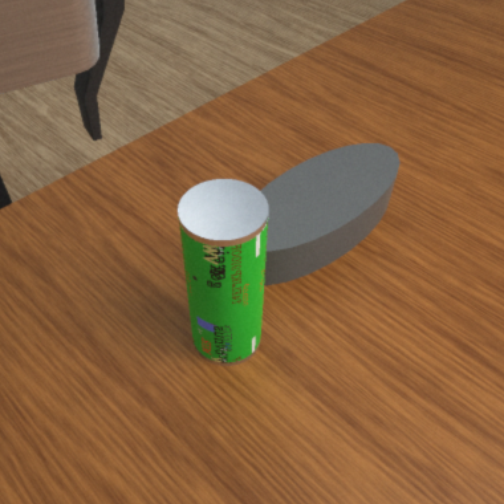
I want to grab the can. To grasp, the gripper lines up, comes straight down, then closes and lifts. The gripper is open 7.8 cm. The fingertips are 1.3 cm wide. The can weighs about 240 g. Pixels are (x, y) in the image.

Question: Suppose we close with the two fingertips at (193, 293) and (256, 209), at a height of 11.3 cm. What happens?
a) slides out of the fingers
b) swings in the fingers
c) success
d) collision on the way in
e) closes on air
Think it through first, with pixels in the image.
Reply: Way in: clear.
The fingers overlap it by 2.1 cm from their tips.
Width at the pads: 5.4 cm
Once gripped, the pads press on it about 5° from head-on.
Weight: about 240 g
Center of mass: (225, 281), 0.7 cm horizontally from the middle of where it's gripped
The pads can hold that.
Answer: c
